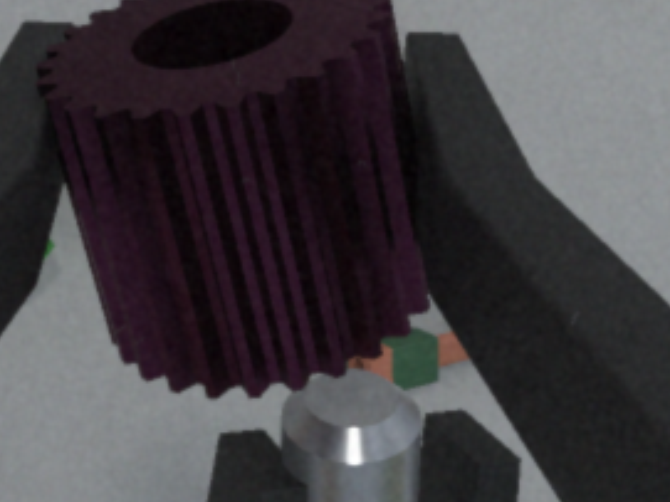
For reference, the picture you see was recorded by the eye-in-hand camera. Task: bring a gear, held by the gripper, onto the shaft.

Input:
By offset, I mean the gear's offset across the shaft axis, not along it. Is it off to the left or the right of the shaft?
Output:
left
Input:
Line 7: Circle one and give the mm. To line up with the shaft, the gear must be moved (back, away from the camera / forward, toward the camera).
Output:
Back, away from the camera, 2.5 mm
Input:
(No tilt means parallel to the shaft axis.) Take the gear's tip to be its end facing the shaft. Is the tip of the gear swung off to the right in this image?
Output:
Yes.
